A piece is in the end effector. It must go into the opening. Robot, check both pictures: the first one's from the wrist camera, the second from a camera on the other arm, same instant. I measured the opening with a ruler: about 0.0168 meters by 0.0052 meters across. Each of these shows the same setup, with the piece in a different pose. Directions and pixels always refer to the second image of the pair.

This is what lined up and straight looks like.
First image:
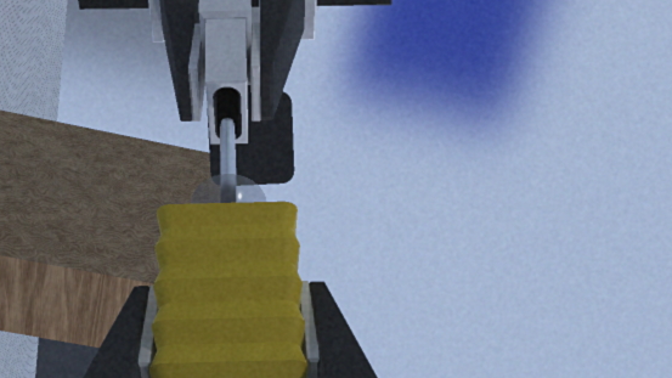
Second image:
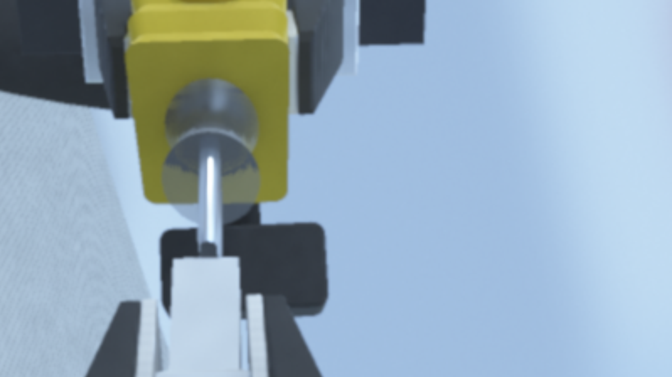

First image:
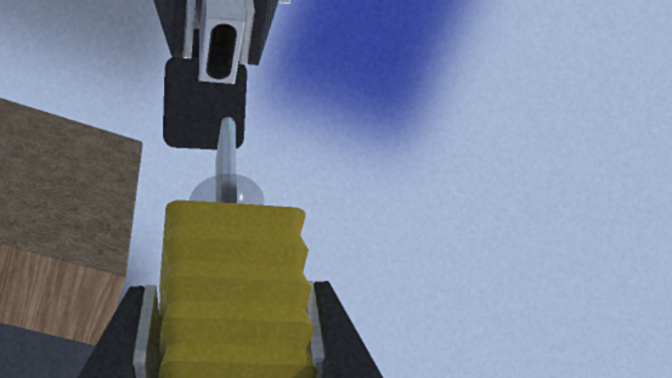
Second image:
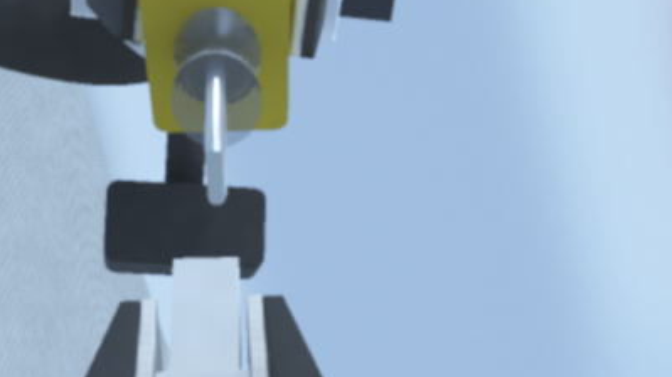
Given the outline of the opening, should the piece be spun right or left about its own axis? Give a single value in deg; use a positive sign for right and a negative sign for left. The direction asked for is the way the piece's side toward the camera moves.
0
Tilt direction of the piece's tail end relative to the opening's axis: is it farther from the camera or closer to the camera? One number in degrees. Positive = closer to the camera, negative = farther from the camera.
0
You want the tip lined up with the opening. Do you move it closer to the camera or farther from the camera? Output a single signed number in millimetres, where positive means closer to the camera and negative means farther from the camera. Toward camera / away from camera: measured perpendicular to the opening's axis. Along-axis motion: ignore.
0.6
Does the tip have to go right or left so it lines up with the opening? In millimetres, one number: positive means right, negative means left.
-0.8
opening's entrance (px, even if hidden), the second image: [209, 302]
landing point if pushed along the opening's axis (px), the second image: [214, 305]
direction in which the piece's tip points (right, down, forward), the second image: [0.00, 0.78, -0.63]
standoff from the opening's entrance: 27.2 mm

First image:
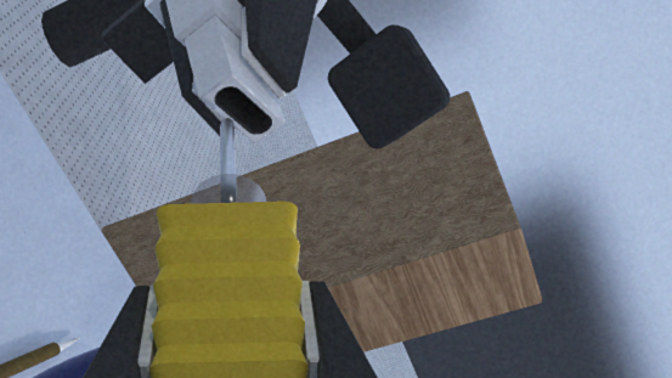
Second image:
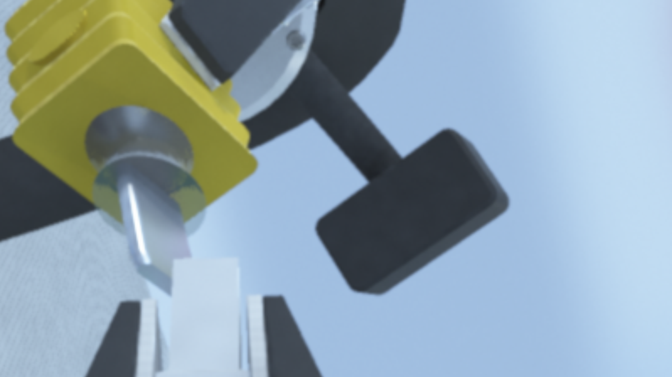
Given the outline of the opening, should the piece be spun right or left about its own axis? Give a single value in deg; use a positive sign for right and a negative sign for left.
36
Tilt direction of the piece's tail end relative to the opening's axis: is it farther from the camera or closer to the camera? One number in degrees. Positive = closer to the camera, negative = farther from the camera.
-4
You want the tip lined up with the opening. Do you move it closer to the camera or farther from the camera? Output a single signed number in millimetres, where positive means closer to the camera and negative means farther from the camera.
-0.6
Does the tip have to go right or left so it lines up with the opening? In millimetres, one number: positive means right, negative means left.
6.3
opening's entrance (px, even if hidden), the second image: [209, 302]
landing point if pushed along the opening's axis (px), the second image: [167, 298]
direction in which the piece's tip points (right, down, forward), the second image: [0.18, 0.72, -0.67]
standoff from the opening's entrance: 2.6 mm
